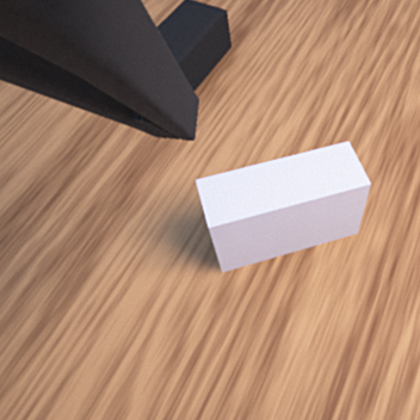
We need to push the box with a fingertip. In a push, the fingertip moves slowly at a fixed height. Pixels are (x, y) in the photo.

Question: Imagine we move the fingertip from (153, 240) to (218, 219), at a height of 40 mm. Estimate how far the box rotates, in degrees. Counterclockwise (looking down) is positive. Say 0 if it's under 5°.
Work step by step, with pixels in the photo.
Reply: In the photo, it goes mostly right.
The center of mass is at (283, 208). Projected to the push's height, it's at (283, 199).
The push's line passes through the center of mass.
Pushing right, through the center of mass, slides it with almost no turn.
Answer: 0
